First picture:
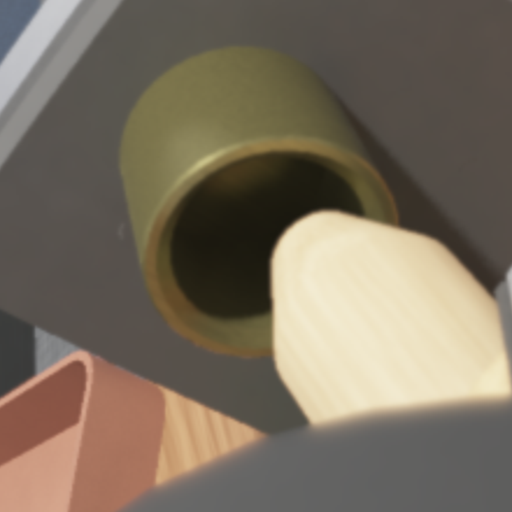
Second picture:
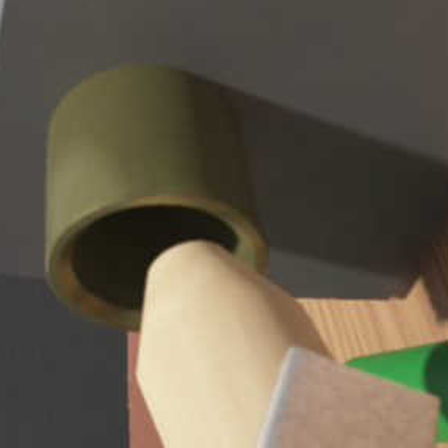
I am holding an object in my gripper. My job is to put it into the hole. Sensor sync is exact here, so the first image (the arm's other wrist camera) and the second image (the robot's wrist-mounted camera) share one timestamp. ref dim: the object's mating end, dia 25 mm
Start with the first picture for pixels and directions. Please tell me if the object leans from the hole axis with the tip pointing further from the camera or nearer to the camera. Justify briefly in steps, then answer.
If it were straight, the object would be seen about 36° from end-on
It's seen about 44° from end-on
Its tail end leans 44 - 36 = 8° further from the camera, so its tip points nearer to the camera
Answer: Nearer

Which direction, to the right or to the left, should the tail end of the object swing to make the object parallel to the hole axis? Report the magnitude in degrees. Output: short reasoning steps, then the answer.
Tip at (317,252)
20 mm back along its center line: (391,347)
If it were straight, that would be at (358,346)
The difference has a component of 30.1 px to the right
At about 8.66 px/mm, that's 30.1 / 8.66 = 3.5 mm
Its tail end leans asin(3.5 / 20) = 10° that way, so its tip points to the left
Answer: Left, 10°
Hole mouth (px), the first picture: (273,254)
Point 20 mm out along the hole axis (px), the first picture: (309,347)
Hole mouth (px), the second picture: (158,272)
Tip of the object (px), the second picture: (188,270)
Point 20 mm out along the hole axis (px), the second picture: (175,388)
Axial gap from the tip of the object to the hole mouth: 2.4 mm
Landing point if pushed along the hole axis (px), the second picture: (186,257)
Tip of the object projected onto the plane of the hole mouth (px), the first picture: (312,242)
